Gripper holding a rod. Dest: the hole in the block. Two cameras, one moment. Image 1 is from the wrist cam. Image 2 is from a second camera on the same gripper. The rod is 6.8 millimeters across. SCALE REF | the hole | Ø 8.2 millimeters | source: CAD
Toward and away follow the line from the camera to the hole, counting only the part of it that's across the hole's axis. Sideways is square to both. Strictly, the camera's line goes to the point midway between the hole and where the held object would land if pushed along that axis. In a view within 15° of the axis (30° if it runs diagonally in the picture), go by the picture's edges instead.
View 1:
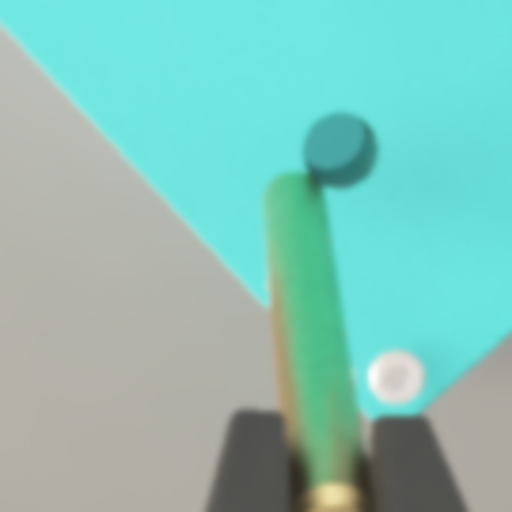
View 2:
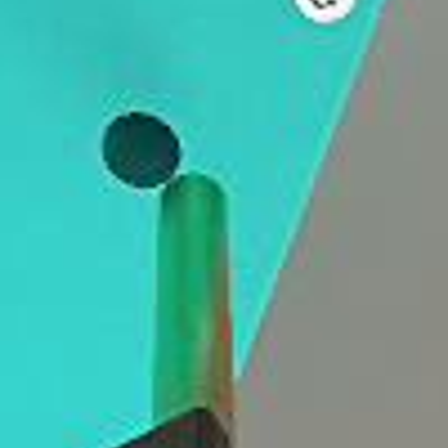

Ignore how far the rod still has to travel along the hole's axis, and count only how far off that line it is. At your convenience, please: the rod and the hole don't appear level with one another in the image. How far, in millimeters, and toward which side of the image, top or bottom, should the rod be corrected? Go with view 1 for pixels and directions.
Toward the top, 4.1 mm
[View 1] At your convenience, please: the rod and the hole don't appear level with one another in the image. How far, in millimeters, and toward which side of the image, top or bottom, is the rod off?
Toward the bottom, 4.1 mm
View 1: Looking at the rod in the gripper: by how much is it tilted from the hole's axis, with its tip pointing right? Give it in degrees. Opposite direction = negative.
1
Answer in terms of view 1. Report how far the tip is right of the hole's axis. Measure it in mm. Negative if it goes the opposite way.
-5.3
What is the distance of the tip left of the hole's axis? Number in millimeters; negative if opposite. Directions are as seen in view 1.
5.3
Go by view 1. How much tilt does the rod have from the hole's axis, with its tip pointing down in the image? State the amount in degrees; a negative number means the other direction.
-12
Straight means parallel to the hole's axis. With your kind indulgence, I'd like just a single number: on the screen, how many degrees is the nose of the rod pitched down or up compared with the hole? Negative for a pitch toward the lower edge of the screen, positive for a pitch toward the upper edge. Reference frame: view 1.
+12°
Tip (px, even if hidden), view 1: (293, 198)
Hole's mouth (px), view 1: (340, 150)
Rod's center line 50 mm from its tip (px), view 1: (320, 426)
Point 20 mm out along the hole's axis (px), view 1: (359, 178)
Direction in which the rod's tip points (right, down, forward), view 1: [-0.04, -0.56, 0.83]
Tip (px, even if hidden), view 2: (192, 202)
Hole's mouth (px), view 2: (140, 150)
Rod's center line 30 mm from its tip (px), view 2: (193, 343)
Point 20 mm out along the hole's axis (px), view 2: (94, 251)
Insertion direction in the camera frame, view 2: [0.21, -0.65, 0.73]
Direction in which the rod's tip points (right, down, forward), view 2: [0.02, -0.59, 0.81]
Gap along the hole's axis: 5.0 mm
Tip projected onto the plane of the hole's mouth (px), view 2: (202, 178)
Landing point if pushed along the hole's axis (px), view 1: (290, 190)
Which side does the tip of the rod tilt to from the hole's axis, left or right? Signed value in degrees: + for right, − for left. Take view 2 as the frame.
-8
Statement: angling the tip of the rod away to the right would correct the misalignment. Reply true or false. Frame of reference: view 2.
true
